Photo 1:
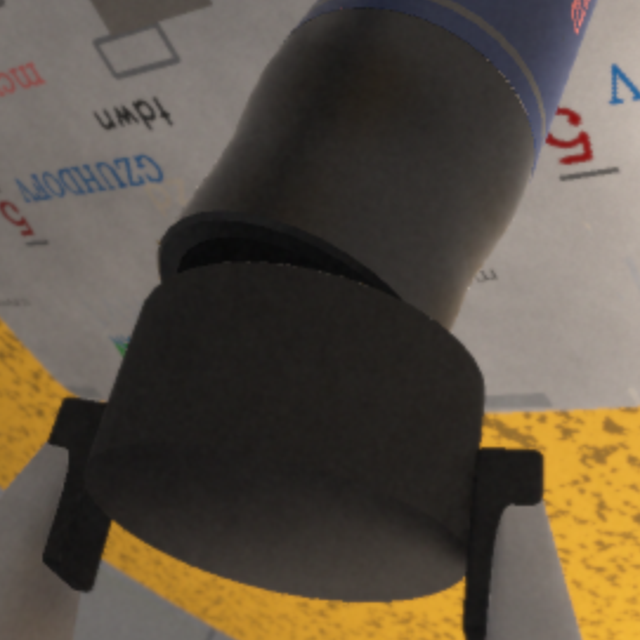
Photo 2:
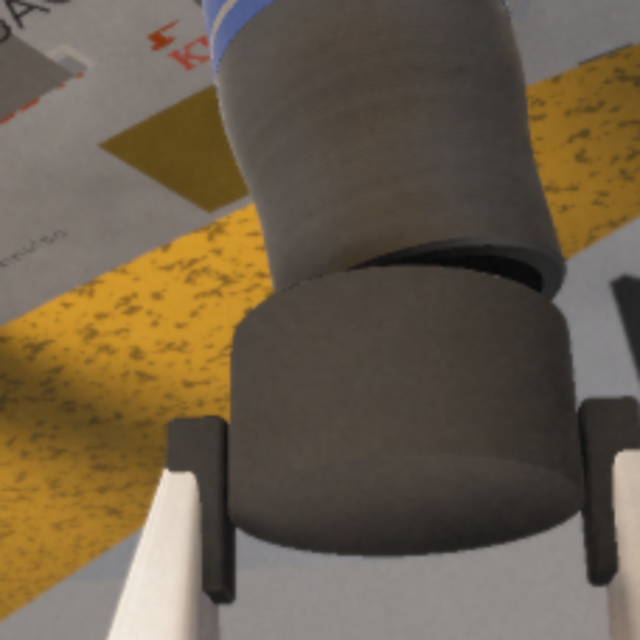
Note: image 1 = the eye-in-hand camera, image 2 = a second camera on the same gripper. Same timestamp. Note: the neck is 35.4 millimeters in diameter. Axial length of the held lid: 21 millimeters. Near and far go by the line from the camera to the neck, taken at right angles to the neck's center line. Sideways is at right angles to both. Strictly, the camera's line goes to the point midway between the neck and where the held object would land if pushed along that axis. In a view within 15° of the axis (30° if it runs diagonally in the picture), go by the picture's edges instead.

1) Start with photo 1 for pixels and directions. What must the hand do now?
Tilt the held lid's back end 11° to the left, pivoting on its leading end. Move the held lid 4.4 mm to the left. Then slide it straight on.
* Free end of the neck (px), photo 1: (287, 328)
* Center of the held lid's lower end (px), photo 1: (309, 371)
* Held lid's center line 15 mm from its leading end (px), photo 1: (283, 488)
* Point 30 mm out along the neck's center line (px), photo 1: (173, 546)
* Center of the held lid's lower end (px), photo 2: (400, 344)
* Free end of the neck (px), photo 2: (427, 311)
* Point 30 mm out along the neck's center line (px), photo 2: (487, 550)
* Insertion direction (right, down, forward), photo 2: [-0.25, -0.94, 0.23]
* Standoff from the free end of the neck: 4.0 mm
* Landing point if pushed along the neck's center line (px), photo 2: (393, 314)
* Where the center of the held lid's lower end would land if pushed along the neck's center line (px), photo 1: (322, 344)
